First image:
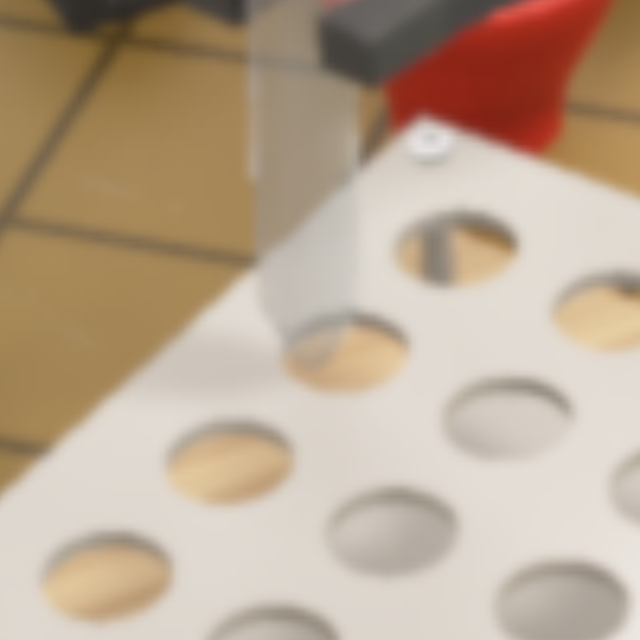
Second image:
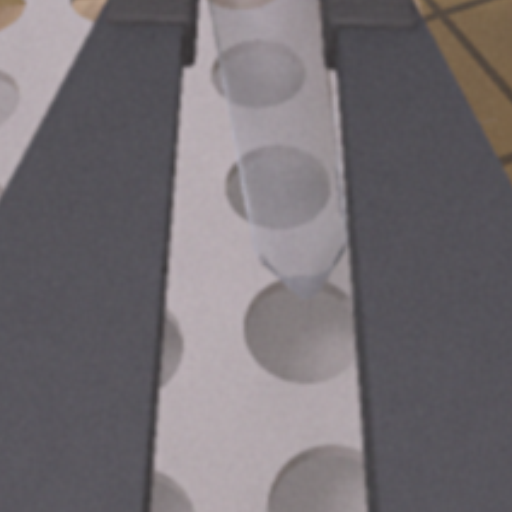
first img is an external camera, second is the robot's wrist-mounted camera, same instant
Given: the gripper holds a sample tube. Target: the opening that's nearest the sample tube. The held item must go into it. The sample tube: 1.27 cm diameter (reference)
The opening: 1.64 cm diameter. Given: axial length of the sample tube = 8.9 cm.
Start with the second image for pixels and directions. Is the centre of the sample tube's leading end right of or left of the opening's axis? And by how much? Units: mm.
Right, 0.6 mm

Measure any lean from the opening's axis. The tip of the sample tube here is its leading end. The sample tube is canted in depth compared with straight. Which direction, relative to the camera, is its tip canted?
Toward the camera

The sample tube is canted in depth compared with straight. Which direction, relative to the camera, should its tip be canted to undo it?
Away from the camera

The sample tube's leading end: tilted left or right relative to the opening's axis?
Right

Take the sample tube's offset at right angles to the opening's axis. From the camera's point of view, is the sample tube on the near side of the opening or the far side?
The far side.
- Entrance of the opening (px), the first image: (345, 352)
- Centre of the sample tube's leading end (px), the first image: (312, 363)
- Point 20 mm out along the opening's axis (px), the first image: (335, 227)
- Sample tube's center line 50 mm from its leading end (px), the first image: (303, 61)
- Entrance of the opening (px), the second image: (303, 327)
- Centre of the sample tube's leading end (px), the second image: (307, 290)
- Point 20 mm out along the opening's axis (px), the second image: (303, 237)
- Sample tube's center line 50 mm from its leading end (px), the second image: (268, 19)
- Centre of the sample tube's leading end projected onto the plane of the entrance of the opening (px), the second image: (307, 295)
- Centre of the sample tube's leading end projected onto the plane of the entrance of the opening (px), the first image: (313, 370)

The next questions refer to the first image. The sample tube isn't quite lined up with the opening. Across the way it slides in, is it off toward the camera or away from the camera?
toward

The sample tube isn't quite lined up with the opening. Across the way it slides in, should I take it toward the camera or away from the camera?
away

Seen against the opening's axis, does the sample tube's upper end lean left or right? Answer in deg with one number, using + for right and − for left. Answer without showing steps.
2

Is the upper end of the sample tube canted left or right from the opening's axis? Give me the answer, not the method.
Right
